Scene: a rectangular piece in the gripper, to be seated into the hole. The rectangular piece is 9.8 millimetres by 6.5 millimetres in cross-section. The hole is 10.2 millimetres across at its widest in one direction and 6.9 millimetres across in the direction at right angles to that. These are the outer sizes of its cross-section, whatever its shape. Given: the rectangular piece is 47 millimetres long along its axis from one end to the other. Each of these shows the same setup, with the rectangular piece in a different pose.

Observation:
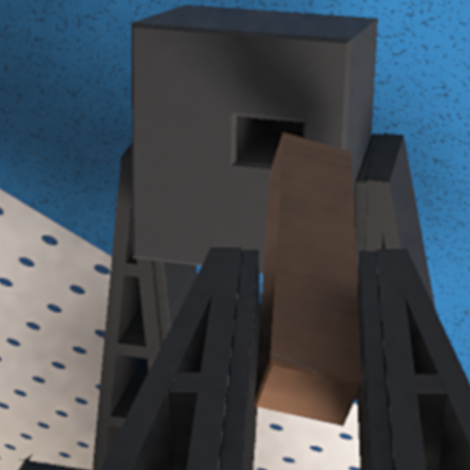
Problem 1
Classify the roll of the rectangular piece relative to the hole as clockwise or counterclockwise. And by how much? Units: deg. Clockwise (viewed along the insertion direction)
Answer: clockwise, 16.8 degrees
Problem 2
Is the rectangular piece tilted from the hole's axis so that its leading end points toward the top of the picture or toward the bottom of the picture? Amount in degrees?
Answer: up, 15.8 degrees
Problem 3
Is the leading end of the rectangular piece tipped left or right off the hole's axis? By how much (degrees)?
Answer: left, 11.5 degrees
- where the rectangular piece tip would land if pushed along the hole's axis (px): x=317, y=151
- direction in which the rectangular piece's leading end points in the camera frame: [-0.01, -0.51, 0.86]
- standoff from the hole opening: 5.1 mm

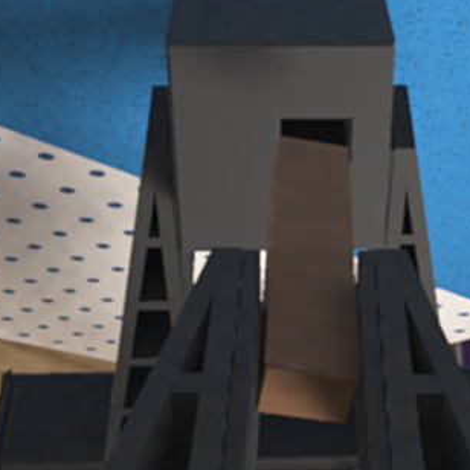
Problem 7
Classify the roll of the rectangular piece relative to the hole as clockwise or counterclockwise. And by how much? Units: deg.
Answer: clockwise, 10.2 degrees
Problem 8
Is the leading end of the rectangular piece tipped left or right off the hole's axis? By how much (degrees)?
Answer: right, 2.0 degrees
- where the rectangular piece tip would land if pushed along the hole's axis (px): x=307, y=125
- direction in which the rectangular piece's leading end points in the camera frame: [-0.01, -0.51, 0.86]
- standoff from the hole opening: 10.2 mm

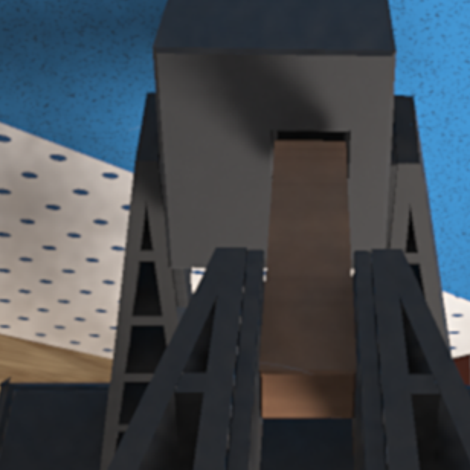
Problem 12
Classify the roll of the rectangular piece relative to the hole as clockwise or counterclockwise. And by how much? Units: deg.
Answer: 0.0 degrees
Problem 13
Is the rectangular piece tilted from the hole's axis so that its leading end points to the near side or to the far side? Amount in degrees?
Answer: 0.0 degrees
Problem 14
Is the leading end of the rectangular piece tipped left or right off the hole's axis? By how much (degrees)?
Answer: 0.0 degrees
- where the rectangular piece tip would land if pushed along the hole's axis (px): x=310, y=154
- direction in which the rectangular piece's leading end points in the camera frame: [-0.01, -0.51, 0.86]
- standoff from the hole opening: 1.7 mm

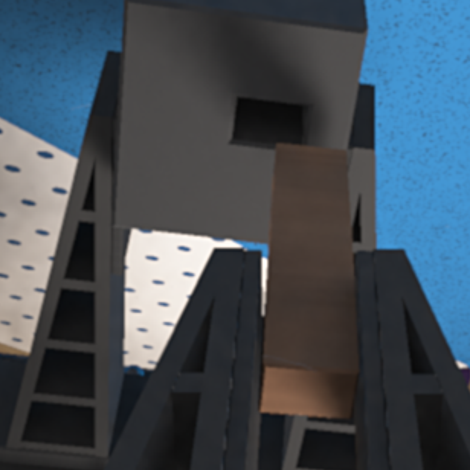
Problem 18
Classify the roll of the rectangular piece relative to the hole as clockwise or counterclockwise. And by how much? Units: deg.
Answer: counterclockwise, 1.7 degrees
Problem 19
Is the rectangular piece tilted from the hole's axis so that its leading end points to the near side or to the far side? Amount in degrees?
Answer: 0.0 degrees
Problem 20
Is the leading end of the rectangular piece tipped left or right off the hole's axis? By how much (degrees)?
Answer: left, 0.1 degrees
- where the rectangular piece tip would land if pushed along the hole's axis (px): x=309, y=155
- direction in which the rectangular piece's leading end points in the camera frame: [-0.02, -0.49, 0.87]
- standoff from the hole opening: 3.1 mm

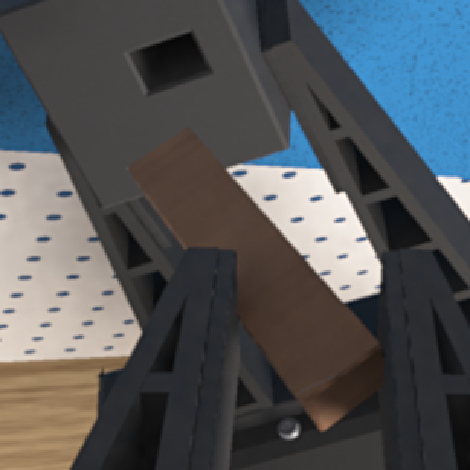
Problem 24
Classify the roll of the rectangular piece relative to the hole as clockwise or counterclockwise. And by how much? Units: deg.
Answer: counterclockwise, 1.0 degrees
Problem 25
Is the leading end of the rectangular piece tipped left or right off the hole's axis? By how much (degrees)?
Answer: left, 30.1 degrees
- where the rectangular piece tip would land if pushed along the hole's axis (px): x=182, y=90
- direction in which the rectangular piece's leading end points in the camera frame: [-0.52, -0.50, 0.69]
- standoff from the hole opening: 20.9 mm

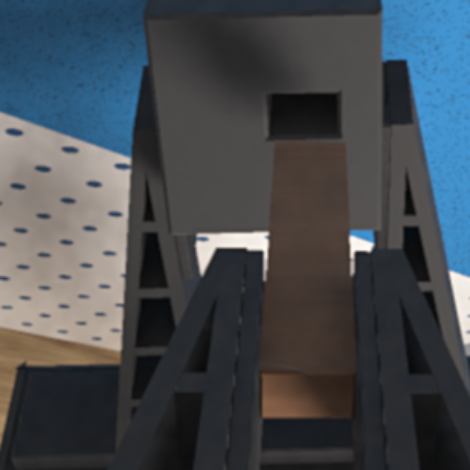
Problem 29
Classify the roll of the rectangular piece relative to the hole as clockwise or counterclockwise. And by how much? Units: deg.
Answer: clockwise, 2.3 degrees
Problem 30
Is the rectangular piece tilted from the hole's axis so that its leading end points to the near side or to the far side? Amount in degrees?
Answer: 0.0 degrees
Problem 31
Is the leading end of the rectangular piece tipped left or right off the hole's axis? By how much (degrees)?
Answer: 0.0 degrees
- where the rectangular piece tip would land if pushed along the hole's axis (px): x=310, y=137
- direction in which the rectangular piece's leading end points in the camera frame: [-0.01, -0.51, 0.86]
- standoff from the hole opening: 6.5 mm

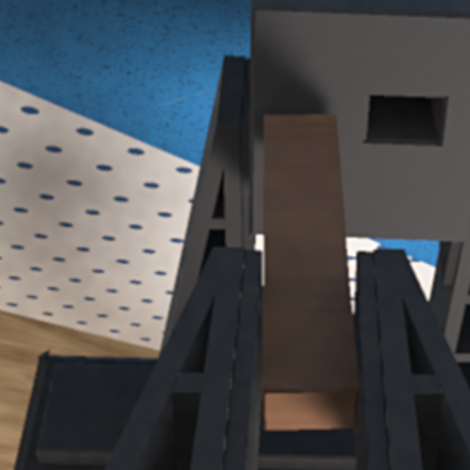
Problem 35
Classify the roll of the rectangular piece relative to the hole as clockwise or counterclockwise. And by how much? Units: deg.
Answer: counterclockwise, 1.6 degrees
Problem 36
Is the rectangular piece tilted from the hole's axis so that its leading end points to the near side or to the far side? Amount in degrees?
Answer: near side, 8.0 degrees
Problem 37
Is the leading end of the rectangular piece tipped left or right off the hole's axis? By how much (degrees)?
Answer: left, 1.4 degrees
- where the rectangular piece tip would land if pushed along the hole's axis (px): x=300, y=129
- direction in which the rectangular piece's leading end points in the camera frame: [-0.05, -0.63, 0.78]
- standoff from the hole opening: 0.7 mm

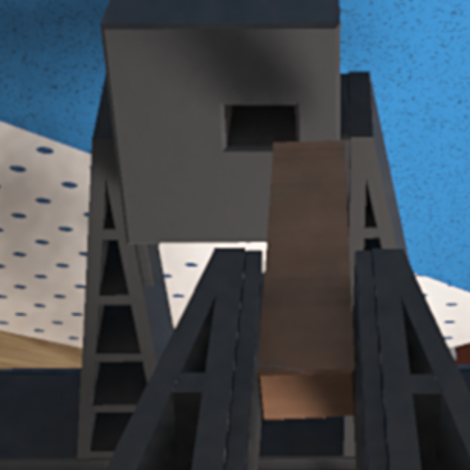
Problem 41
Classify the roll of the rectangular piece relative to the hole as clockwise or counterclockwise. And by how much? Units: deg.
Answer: counterclockwise, 2.3 degrees
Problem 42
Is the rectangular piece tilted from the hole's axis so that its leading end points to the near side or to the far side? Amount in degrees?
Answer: 0.0 degrees
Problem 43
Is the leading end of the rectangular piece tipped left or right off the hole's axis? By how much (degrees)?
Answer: 0.0 degrees
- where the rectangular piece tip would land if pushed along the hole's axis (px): x=310, y=140
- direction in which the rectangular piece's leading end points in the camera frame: [-0.01, -0.51, 0.86]
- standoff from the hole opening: 5.7 mm
